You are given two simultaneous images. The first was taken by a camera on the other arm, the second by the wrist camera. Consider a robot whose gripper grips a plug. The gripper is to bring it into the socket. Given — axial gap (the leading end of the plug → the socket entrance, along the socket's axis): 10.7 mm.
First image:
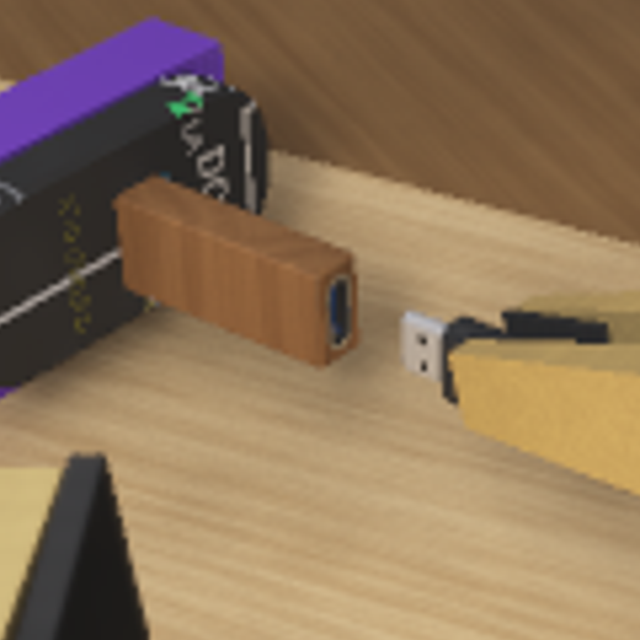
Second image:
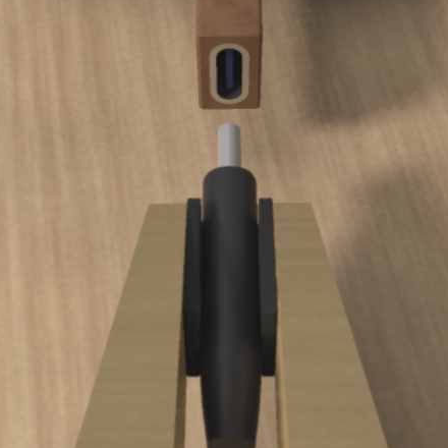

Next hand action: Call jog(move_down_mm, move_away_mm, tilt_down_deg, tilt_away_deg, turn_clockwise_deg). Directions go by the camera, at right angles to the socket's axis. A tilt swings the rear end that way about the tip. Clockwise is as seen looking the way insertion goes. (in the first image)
jog(0.0, 0.0, 0, 0, 0)
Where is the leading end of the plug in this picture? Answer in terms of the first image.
(408, 340)
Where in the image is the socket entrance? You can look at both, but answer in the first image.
(339, 312)
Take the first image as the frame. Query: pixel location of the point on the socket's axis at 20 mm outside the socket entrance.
(469, 364)
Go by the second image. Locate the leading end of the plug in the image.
(229, 145)
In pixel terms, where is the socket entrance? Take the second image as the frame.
(229, 74)
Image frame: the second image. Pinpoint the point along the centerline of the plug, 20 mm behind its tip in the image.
(230, 301)
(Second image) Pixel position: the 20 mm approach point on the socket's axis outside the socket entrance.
(230, 214)
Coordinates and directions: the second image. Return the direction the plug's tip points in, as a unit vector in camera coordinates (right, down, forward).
[0.00, -0.83, 0.56]
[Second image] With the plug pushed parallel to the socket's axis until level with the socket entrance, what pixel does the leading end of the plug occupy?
(229, 74)
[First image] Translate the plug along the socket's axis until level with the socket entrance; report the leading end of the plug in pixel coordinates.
(339, 312)
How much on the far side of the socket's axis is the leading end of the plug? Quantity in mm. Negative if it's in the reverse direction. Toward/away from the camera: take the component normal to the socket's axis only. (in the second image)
0
